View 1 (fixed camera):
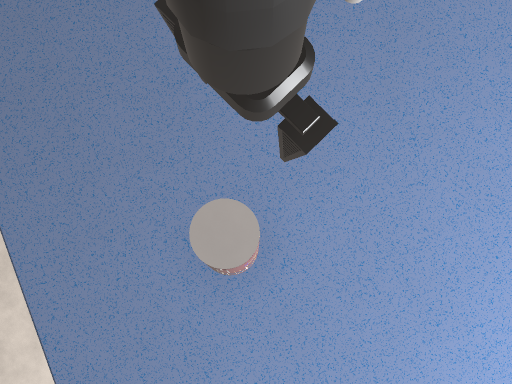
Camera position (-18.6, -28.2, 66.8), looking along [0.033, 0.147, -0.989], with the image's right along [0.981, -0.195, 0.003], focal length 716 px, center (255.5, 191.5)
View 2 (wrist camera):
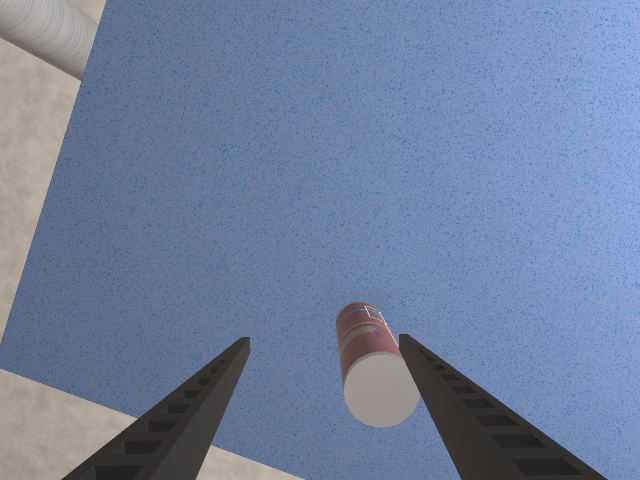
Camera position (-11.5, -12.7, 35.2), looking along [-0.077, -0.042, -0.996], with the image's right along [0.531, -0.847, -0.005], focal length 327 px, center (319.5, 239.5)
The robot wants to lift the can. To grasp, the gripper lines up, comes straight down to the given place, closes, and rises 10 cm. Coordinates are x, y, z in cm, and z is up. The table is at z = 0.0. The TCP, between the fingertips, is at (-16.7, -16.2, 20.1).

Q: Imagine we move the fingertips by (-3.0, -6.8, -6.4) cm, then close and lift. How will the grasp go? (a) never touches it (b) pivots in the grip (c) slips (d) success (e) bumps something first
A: a
